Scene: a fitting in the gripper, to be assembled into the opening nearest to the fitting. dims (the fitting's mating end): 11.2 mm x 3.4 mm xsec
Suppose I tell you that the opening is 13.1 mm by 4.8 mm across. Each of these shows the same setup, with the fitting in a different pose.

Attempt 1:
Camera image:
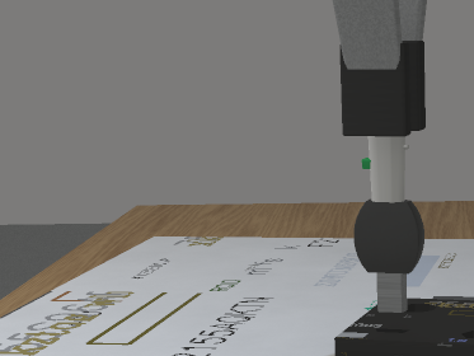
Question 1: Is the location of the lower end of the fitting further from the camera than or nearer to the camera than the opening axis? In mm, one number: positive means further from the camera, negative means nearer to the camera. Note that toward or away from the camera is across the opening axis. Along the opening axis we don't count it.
0.0
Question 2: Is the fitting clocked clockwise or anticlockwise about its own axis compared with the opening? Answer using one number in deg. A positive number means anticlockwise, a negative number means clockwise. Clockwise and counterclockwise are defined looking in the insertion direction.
0
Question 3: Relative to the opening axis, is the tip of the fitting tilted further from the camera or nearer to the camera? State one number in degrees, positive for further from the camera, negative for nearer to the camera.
0
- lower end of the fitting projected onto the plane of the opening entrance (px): (391, 330)
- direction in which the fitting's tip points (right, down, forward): [0.01, 0.97, 0.23]
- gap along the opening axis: 7.3 mm

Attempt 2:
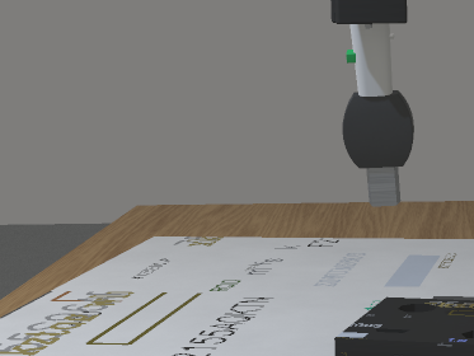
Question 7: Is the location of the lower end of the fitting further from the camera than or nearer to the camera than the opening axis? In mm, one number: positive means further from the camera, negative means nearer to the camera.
-2.4
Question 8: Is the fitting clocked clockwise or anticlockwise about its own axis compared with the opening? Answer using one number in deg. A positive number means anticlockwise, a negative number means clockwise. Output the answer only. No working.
+12
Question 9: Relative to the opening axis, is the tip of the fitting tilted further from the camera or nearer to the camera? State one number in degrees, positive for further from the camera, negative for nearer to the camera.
+11
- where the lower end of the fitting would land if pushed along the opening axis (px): (388, 332)
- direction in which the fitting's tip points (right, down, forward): [0.05, 0.91, 0.42]
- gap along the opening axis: 46.6 mm

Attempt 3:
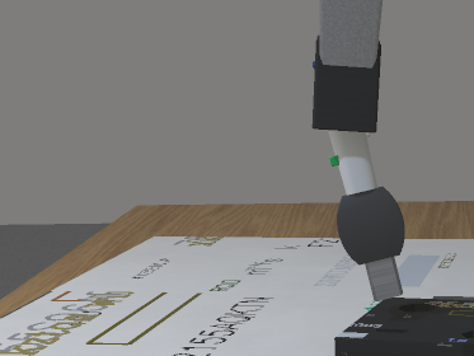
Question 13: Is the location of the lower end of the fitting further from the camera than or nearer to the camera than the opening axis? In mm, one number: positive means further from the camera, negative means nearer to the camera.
+10.7
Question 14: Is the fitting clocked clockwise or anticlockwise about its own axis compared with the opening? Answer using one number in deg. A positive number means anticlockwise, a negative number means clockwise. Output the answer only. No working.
+18
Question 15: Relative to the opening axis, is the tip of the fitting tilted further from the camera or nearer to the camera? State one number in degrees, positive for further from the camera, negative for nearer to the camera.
-6
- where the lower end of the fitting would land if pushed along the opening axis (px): (389, 323)
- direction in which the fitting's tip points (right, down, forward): [0.23, 0.96, 0.14]
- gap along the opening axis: 9.8 mm

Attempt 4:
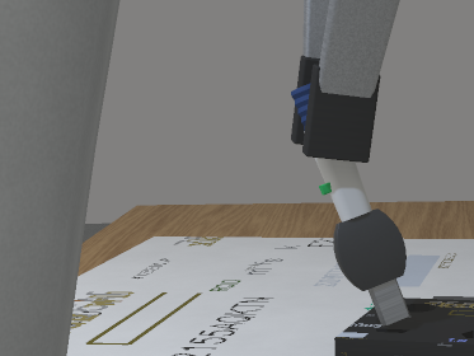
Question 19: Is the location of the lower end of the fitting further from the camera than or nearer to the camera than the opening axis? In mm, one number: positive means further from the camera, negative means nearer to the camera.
-0.6
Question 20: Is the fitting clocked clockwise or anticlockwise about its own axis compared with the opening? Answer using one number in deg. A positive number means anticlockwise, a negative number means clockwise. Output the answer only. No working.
+30
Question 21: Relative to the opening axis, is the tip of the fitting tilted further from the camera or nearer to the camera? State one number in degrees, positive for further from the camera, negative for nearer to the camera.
-7
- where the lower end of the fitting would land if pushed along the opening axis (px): (397, 331)
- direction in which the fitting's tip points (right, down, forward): [0.35, 0.93, 0.13]
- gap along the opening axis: 3.8 mm

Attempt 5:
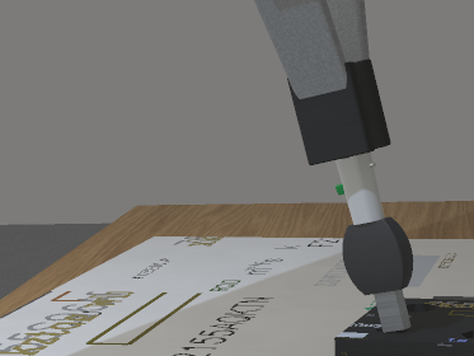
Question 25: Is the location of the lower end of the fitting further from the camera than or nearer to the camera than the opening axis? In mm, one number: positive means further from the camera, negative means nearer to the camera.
-3.9
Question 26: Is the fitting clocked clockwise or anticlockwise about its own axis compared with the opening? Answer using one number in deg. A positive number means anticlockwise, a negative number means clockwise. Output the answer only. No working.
-13
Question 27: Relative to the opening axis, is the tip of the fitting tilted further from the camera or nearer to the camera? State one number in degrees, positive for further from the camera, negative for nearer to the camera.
-4
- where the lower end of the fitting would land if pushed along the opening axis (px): (395, 333)
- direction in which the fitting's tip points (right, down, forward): [0.23, 0.96, 0.17]
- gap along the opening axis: 1.2 mm

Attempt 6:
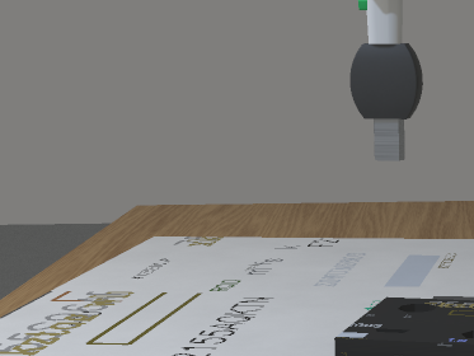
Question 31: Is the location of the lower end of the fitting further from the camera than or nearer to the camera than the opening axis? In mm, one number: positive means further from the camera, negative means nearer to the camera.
-0.1
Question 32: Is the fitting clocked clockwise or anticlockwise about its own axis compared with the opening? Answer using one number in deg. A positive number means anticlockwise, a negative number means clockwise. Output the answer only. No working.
0
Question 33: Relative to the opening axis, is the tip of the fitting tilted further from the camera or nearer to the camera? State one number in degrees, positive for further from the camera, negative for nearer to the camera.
0
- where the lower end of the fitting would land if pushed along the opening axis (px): (392, 330)
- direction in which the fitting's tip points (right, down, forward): [0.01, 0.97, 0.23]
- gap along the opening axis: 62.0 mm

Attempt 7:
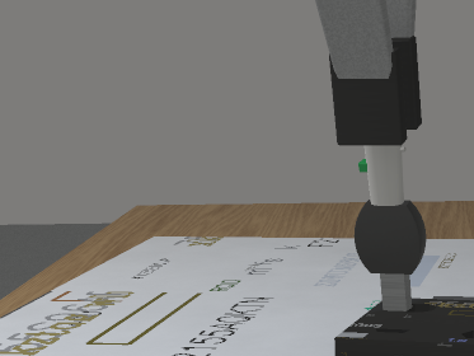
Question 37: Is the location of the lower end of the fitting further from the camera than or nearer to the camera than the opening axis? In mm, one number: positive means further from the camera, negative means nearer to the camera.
-1.6
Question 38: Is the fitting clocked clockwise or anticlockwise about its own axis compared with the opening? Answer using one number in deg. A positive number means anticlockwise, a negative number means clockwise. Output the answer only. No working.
-1
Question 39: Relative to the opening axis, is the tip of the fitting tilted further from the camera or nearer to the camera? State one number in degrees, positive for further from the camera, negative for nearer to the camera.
+9
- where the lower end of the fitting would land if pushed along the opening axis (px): (396, 331)
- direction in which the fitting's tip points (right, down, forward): [0.05, 0.92, 0.38]
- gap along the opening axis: 8.4 mm
